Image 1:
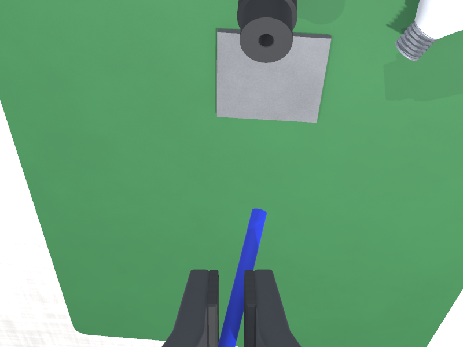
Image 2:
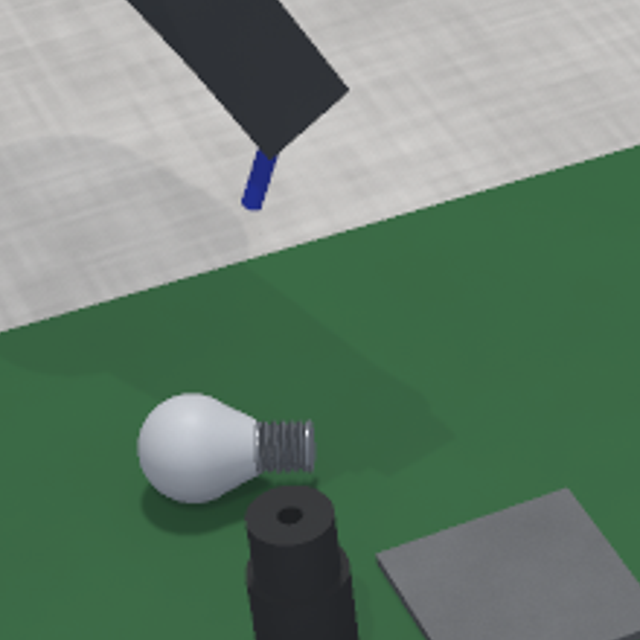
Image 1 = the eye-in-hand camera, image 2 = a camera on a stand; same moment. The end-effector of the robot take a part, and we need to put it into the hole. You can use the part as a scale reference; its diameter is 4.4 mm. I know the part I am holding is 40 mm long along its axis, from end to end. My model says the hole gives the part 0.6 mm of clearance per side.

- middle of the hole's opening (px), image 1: (266, 40)
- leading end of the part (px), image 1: (259, 211)
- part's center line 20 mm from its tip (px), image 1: (242, 279)
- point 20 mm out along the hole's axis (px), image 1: (264, 71)
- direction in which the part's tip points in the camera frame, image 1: [0.24, -0.88, 0.42]
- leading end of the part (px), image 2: (251, 204)
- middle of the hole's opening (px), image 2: (289, 514)
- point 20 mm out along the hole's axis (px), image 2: (280, 447)
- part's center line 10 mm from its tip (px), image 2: (263, 165)
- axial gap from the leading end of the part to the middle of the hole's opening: 84.5 mm
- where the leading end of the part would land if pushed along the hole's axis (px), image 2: (294, 513)
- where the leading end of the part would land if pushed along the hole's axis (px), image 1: (265, 43)
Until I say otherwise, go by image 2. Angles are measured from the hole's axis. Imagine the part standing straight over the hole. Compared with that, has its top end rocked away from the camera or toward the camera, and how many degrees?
Toward the camera, 4.9 degrees.
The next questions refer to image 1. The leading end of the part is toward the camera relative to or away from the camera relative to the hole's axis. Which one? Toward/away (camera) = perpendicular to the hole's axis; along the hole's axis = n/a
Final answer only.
away
